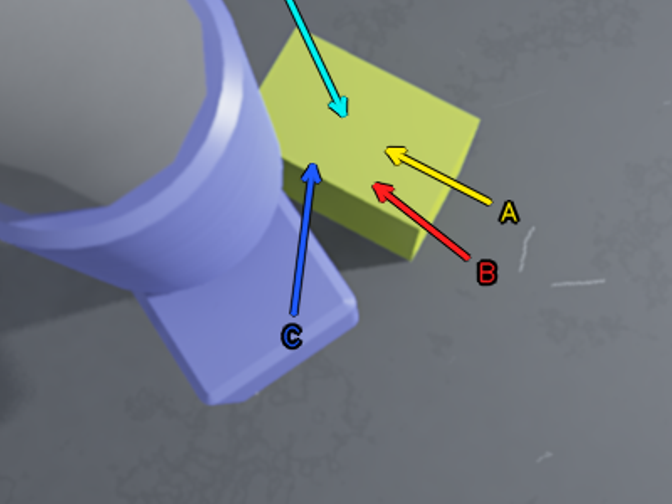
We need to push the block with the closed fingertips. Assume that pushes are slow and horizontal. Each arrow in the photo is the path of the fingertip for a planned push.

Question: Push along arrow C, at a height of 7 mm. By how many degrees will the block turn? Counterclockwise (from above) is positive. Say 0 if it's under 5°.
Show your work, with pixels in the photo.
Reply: The push goes from [293, 313] to [312, 166].
In the photo, it goes mostly up.
The center of mass is at [358, 154]. Projected to the push's height, it's at [359, 172].
The push's line passes left of the center of mass.
Pushing up, left of the center of mass, turns it clockwise.
Answer: -27
